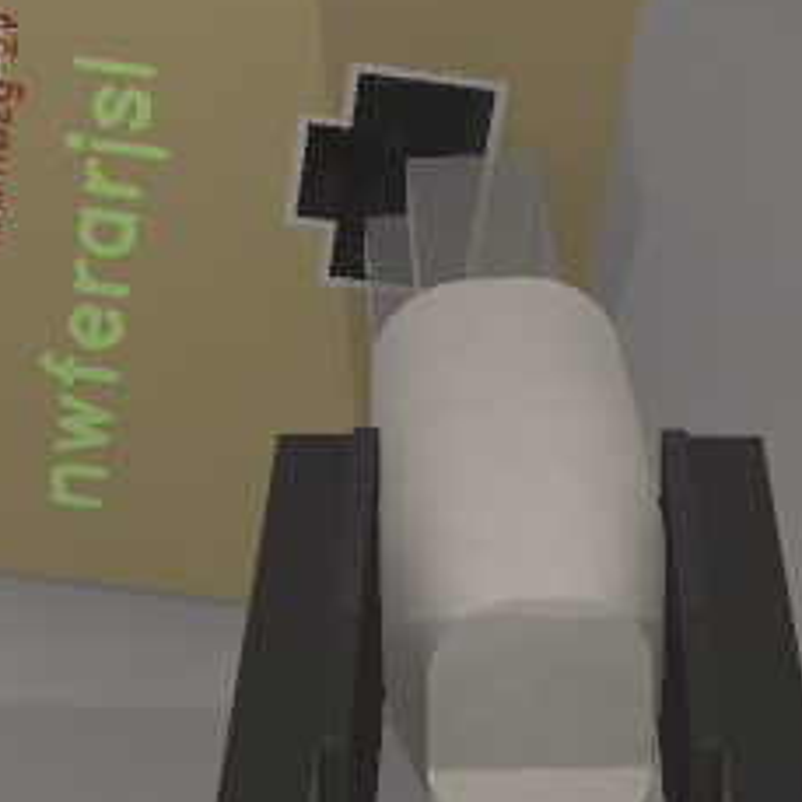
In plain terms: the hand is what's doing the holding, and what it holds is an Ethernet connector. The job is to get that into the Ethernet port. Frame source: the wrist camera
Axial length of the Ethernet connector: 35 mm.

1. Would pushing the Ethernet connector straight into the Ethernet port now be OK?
No. Swing the Ethernet connector's tail end 4° left, pivoting on its tip. Roll it 9° clockwise, as seen from its tail end. Move the Ethernet connector 3 mm left and 4 mm closer to the camera. Then guide it straight in.
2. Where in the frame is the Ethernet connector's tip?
(470, 252)
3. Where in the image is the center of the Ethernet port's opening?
(411, 184)
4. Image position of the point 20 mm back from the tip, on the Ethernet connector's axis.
(504, 485)
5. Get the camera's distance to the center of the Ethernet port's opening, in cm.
12.5 cm
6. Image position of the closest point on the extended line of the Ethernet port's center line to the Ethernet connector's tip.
(411, 188)
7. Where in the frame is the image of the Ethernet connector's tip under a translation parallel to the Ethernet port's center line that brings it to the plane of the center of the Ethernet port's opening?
(470, 247)
